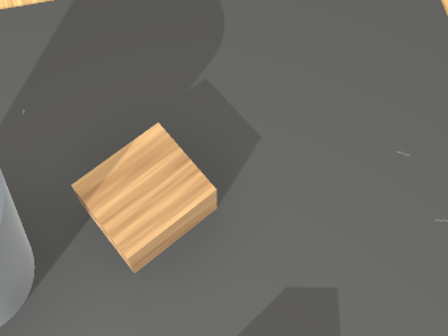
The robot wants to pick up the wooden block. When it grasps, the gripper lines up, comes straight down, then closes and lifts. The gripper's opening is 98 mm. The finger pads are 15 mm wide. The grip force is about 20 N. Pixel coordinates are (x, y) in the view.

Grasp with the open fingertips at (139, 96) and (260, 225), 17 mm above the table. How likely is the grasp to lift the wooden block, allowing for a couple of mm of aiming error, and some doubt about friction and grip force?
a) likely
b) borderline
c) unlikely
b
